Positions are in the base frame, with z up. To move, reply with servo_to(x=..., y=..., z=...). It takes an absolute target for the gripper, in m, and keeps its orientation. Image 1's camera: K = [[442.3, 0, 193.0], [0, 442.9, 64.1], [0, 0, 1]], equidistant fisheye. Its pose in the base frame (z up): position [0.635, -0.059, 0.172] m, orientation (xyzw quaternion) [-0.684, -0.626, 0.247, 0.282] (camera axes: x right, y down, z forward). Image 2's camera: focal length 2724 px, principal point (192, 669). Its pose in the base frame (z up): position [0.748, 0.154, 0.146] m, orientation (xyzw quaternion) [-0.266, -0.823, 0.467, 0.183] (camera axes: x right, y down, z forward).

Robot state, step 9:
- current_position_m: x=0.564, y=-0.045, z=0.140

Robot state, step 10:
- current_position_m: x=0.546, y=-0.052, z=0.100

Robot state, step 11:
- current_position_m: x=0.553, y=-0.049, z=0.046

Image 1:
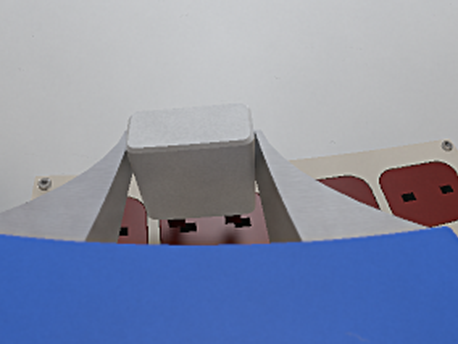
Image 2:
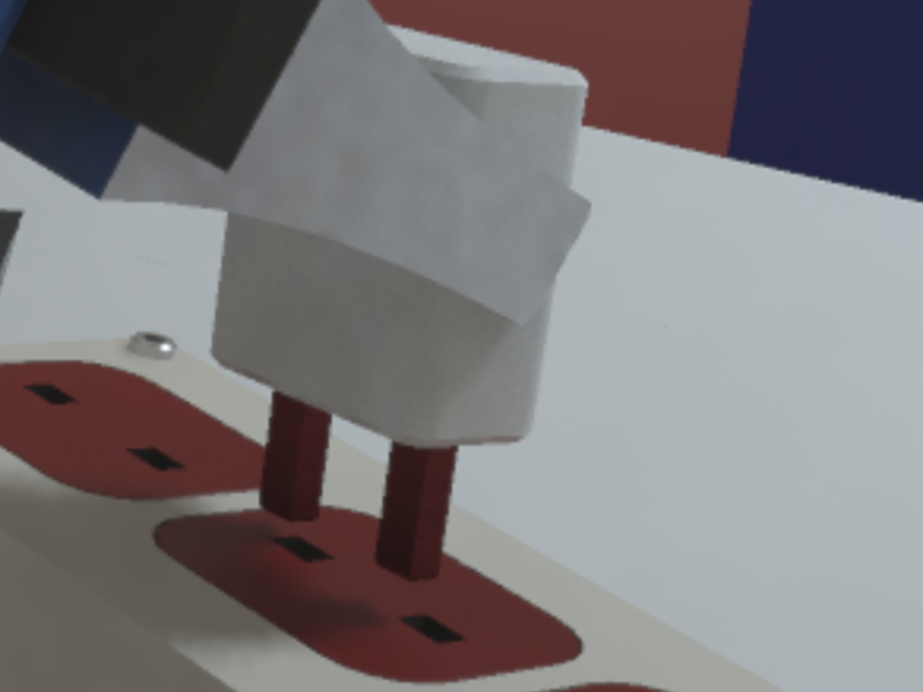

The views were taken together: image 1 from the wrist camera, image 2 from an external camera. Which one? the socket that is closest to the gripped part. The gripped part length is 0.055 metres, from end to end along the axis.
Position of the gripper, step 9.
x=0.564, y=-0.045, z=0.140
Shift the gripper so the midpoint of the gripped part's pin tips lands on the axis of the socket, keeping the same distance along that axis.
servo_to(x=0.553, y=-0.045, z=0.046)
